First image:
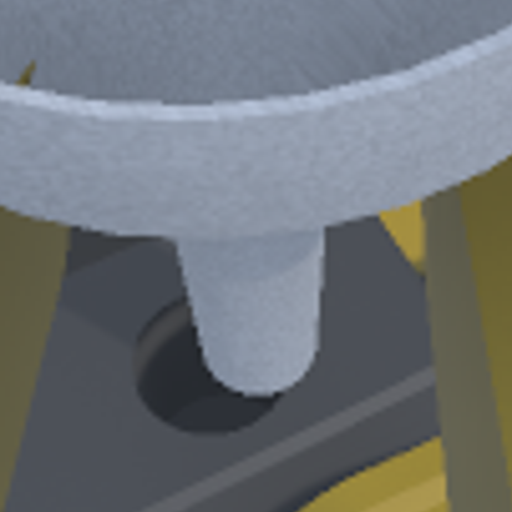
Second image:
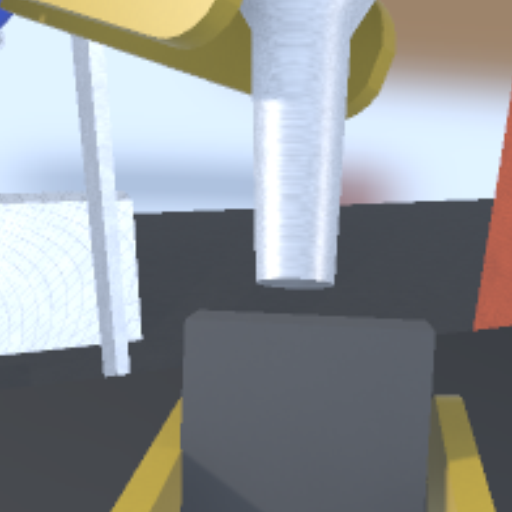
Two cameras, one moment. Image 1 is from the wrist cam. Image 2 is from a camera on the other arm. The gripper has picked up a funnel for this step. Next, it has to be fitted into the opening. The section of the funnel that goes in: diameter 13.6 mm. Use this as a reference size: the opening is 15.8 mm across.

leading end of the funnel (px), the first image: [259, 341]
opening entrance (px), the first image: [211, 360]
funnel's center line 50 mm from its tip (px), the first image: [231, 16]
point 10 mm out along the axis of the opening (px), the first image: [205, 311]
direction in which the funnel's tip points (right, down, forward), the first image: [0.05, 0.60, 0.80]
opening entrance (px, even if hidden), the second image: [318, 325]
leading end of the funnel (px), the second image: [295, 283]
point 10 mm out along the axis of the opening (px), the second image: [322, 254]
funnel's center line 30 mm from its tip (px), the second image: [300, 62]
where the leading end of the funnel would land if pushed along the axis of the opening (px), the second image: [293, 322]
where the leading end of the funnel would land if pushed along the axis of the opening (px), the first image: [260, 367]
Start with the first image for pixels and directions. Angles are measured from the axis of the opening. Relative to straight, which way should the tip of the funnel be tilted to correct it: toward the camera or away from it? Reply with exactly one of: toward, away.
toward
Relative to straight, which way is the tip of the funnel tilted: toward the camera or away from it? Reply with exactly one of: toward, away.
away
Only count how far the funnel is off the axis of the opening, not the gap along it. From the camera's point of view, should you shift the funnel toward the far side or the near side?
The far side
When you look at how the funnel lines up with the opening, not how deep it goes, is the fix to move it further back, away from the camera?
Yes
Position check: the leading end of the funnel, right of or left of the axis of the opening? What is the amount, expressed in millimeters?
right, 4.7 mm
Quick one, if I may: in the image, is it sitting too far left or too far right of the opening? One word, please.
right
